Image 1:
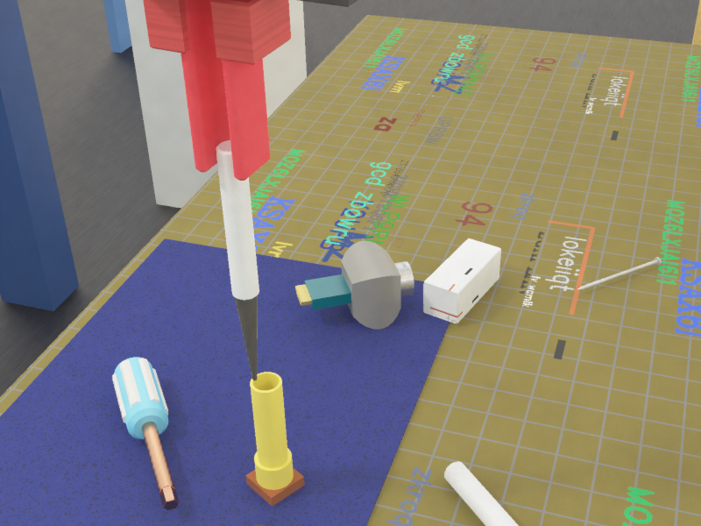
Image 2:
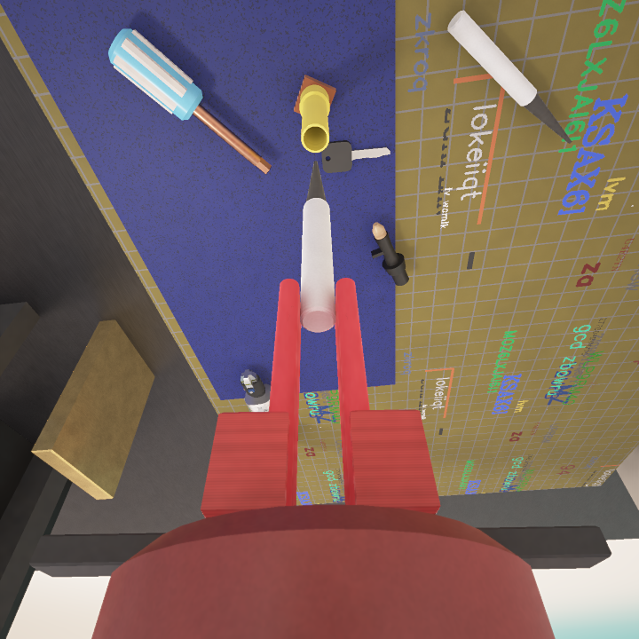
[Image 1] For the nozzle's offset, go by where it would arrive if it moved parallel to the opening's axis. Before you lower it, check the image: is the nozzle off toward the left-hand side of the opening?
Yes

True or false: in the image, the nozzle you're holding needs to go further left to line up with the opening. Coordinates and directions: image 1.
False

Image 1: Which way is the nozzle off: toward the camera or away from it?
Toward the camera, 8.2 mm.

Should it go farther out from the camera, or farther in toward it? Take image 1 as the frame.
Farther out from the camera, 8.2 mm.

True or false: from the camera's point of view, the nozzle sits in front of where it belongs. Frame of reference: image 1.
True
